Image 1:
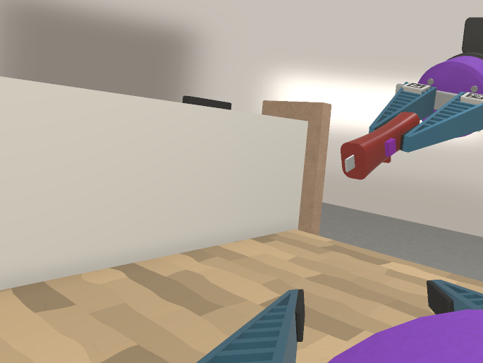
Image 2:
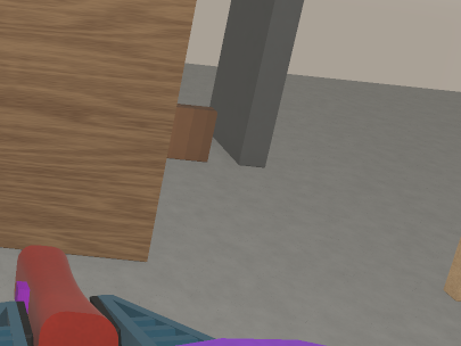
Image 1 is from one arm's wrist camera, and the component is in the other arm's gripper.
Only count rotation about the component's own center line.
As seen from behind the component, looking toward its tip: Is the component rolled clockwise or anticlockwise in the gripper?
clockwise
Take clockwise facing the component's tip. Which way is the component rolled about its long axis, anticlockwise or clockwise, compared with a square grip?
anticlockwise
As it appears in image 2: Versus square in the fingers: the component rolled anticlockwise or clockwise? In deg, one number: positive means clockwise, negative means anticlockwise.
9.5
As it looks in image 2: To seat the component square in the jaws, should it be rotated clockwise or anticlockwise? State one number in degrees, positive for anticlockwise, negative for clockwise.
9.5
